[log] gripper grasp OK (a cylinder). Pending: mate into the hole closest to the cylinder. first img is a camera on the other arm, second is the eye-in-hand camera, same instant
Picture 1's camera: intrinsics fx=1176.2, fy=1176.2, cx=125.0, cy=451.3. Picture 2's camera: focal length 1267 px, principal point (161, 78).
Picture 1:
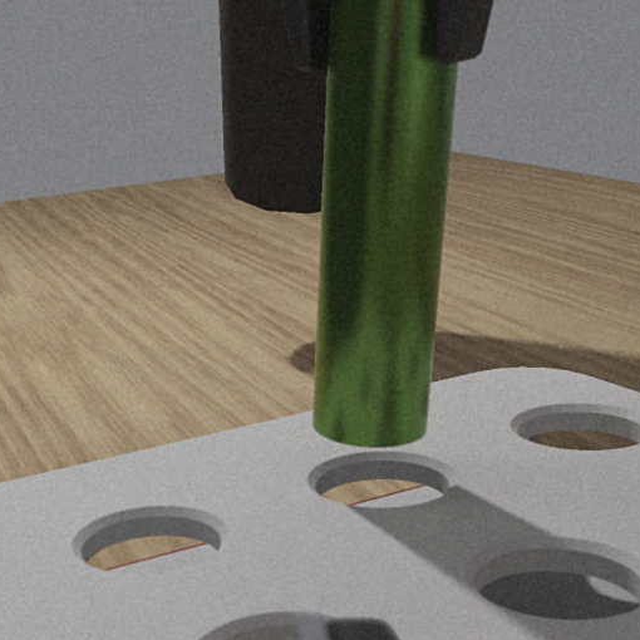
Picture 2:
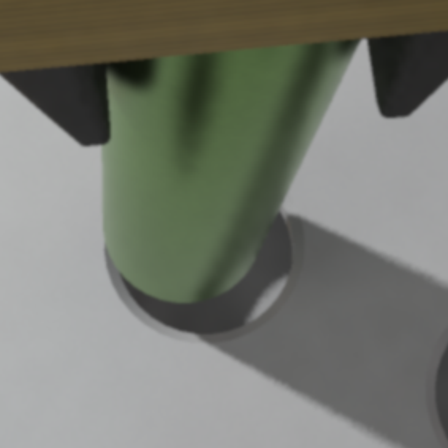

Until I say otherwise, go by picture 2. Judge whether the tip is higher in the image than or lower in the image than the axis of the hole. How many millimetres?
Higher, 0.3 mm
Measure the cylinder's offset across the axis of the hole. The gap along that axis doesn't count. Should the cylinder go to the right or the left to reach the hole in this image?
The right
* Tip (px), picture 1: (369, 425)
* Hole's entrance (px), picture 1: (381, 477)
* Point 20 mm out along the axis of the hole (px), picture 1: (379, 376)
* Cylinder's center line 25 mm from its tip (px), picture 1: (377, 296)
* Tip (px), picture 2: (183, 223)
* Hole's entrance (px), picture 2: (204, 242)
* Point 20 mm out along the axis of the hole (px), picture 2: (201, 205)
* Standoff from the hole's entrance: 10.0 mm
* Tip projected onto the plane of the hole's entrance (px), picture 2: (185, 240)
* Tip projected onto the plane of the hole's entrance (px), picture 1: (370, 474)
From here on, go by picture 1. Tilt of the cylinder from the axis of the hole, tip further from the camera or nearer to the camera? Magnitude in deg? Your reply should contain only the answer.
Further, 2 deg
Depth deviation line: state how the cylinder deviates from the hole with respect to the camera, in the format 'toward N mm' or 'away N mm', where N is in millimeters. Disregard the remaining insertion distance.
away 1.6 mm
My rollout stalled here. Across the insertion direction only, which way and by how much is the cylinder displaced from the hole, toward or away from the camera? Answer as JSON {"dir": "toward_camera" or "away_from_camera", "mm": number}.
{"dir": "away_from_camera", "mm": 1.6}
